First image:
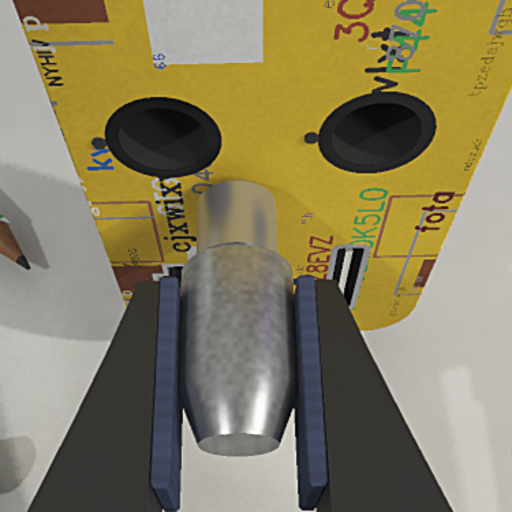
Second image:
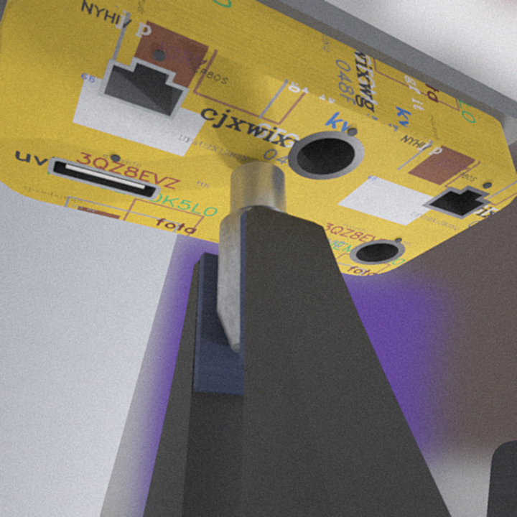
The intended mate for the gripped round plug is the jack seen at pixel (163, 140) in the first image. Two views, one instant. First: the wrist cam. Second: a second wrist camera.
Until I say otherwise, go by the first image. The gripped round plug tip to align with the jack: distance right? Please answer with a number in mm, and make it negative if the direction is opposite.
-11
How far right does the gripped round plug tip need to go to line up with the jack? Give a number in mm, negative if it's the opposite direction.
-11
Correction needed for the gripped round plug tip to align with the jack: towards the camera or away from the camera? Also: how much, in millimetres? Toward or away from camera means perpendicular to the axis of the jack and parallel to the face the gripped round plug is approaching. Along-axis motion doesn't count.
towards, 10 mm
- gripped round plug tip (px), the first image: (236, 196)
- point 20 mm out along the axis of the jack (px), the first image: (157, 263)
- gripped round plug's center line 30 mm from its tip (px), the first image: (238, 379)
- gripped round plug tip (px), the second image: (257, 172)
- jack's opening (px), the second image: (325, 157)
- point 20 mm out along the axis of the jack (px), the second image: (333, 239)
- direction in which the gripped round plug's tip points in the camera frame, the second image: [-0.01, -0.89, 0.45]
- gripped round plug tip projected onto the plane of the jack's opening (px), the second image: (257, 167)
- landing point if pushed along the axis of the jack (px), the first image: (236, 189)
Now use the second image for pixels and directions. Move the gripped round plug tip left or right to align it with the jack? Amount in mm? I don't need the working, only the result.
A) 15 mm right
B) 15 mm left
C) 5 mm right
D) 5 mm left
A
